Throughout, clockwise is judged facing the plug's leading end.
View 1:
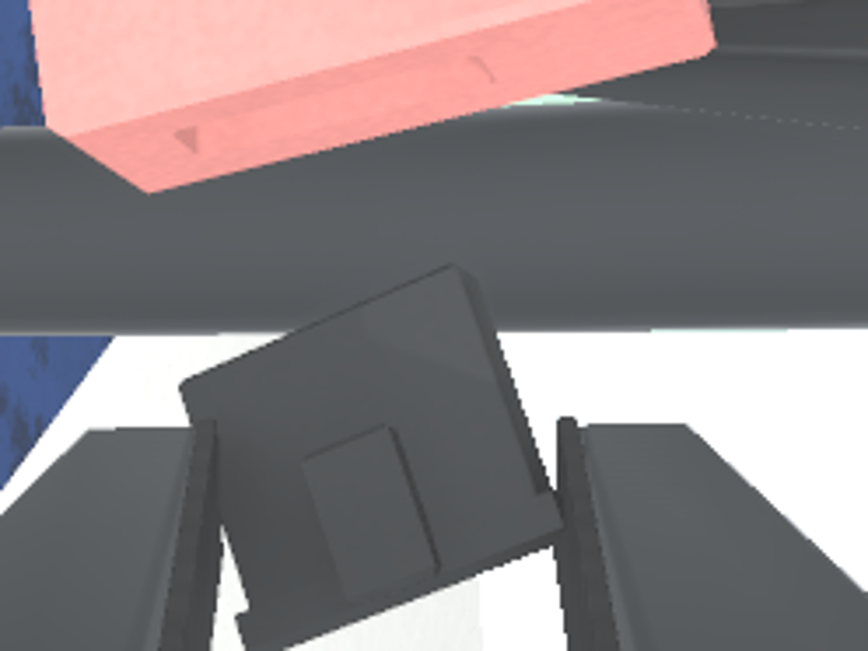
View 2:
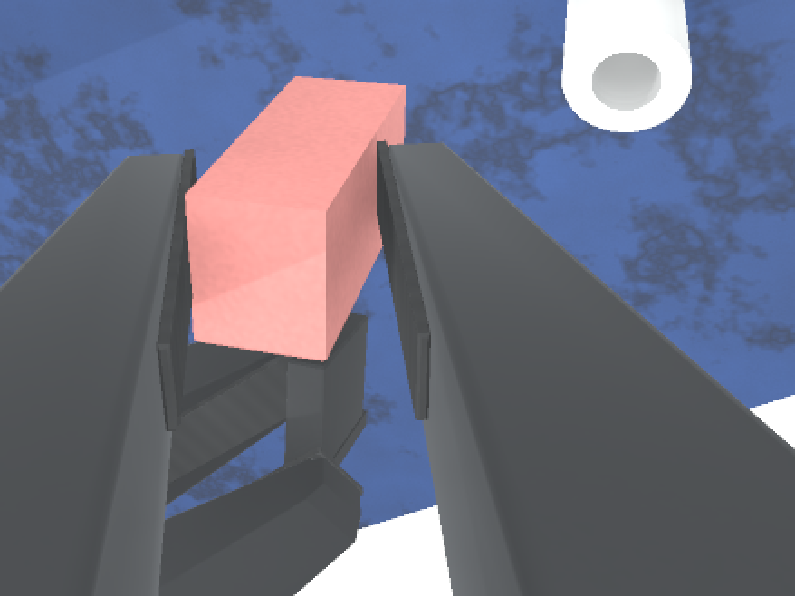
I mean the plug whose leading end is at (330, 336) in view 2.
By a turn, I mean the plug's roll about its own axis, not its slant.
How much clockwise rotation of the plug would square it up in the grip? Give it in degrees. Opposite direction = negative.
-20

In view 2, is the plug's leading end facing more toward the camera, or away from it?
toward
